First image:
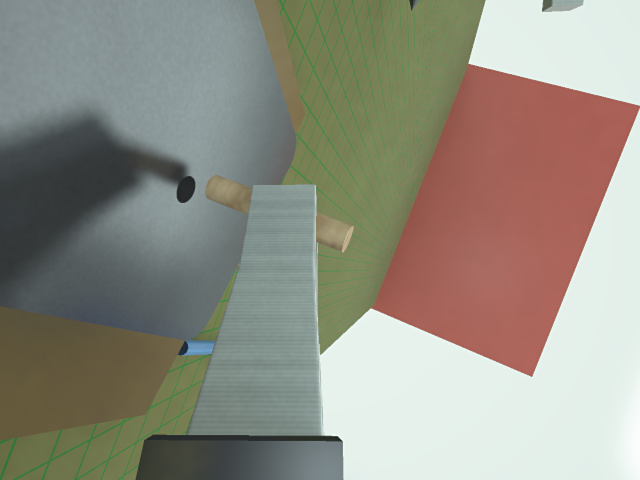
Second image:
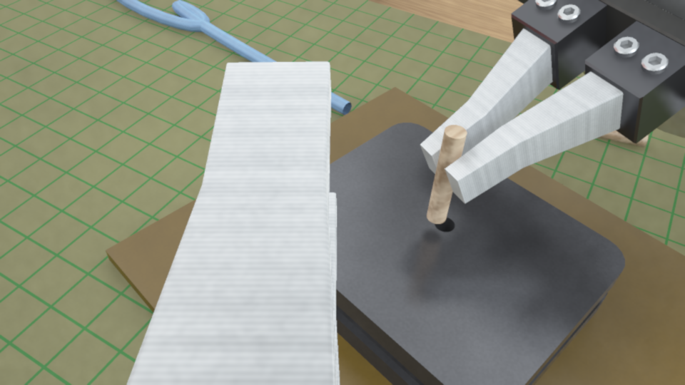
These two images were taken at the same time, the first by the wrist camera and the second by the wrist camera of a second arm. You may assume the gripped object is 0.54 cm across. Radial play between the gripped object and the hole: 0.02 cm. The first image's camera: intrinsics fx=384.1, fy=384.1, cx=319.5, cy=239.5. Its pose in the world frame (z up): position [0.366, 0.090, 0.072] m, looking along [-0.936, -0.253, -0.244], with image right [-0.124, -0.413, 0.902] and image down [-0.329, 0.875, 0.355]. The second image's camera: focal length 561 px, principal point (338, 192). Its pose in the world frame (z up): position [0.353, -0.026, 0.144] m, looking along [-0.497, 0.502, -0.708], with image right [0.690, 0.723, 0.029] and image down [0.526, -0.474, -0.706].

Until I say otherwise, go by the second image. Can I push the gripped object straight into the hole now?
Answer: No. Move the gripped object 3 mm to the right and 2 mm further from the camera. Then guide it straight in.

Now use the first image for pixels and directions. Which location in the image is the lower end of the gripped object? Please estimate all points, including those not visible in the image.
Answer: (213, 187)

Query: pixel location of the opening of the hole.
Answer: (186, 189)

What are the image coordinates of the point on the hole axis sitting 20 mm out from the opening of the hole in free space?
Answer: (271, 223)

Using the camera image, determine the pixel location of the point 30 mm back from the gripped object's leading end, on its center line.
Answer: (346, 238)

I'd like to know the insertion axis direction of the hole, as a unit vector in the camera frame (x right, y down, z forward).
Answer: [-0.90, -0.36, 0.24]

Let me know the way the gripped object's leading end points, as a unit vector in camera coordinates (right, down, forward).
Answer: [-0.90, -0.36, 0.24]

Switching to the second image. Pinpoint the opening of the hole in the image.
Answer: (444, 224)

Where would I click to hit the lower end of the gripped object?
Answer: (436, 216)

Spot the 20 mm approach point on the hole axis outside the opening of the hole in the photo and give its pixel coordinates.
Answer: (457, 173)

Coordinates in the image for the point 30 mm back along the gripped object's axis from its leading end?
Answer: (455, 132)

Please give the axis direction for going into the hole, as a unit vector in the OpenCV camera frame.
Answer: [-0.03, 0.71, 0.71]

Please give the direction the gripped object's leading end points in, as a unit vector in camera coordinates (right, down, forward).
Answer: [-0.03, 0.71, 0.71]

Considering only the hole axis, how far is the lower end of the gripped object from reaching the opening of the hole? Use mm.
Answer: 4 mm

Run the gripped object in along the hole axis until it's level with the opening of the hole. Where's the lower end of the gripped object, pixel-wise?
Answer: (434, 226)

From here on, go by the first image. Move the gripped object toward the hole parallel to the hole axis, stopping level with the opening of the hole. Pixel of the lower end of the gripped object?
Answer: (196, 180)

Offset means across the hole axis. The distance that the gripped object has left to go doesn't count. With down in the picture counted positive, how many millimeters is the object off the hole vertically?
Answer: -3 mm

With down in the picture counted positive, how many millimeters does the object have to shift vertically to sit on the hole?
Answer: 3 mm
